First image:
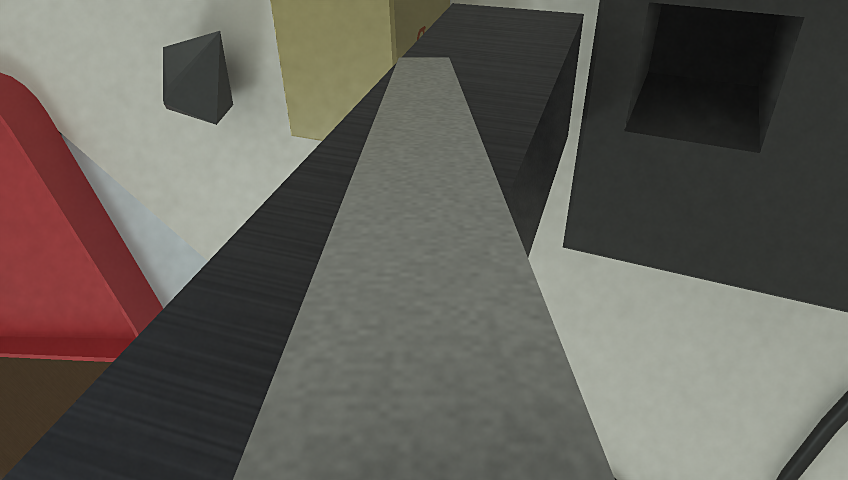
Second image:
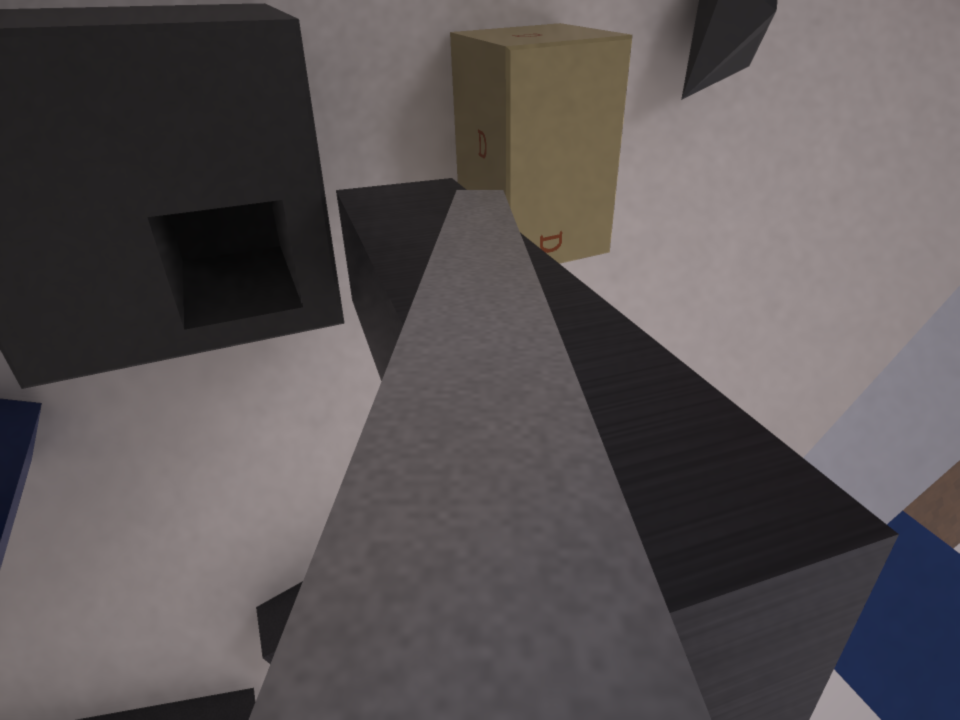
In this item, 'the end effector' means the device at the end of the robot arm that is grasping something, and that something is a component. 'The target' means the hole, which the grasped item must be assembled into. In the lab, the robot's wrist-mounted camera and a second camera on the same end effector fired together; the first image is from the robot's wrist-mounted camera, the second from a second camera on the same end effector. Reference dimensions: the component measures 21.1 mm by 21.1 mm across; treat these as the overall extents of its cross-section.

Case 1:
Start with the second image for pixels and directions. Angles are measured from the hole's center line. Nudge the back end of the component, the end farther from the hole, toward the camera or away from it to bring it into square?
Away from it
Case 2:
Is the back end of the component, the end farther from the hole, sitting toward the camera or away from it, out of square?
Toward the camera
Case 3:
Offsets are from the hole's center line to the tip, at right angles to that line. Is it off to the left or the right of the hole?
right
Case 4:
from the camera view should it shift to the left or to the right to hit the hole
to the left
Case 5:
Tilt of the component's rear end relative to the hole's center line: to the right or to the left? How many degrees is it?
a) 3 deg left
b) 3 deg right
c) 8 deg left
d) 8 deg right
a
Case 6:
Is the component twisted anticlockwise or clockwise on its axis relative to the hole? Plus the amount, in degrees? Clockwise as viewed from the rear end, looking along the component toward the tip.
0 deg
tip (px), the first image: x=512, y=71
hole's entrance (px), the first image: x=705, y=79
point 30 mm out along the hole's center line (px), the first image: x=691, y=159
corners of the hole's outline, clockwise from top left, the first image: x=649, y=2, x=804, y=17, x=759, y=153, x=624, y=131
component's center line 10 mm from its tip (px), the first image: x=498, y=96
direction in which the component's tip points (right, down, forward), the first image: [0.32, -0.58, 0.75]
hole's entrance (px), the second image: x=232, y=266
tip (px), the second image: x=400, y=240
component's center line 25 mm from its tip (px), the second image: x=435, y=291
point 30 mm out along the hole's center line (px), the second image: x=248, y=350
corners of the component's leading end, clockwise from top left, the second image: x=335, y=190, x=451, y=177, x=456, y=284, x=352, y=300
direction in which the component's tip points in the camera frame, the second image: [-0.32, -0.48, 0.82]
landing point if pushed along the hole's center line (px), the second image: x=394, y=232
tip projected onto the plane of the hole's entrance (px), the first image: x=519, y=64
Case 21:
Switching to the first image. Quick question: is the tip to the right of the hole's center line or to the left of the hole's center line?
left
